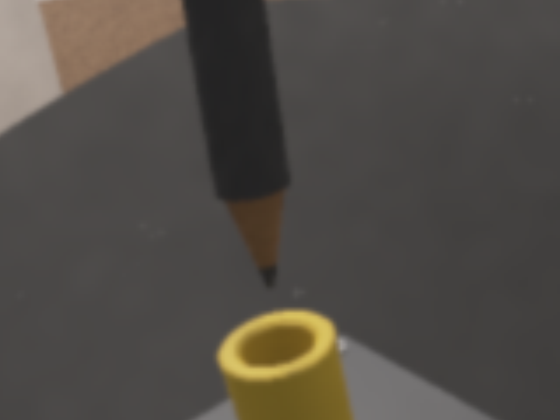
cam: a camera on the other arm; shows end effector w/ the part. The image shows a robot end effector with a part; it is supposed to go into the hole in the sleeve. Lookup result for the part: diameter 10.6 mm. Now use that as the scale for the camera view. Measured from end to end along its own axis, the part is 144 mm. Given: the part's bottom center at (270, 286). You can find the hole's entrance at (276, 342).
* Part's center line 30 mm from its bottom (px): (236, 88)
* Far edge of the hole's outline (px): (271, 323)
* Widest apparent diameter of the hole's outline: 79 px
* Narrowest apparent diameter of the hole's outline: 41 px
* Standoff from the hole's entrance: 9 mm
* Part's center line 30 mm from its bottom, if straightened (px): (227, 92)
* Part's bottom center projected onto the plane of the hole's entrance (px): (283, 337)
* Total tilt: 3.2 degrees
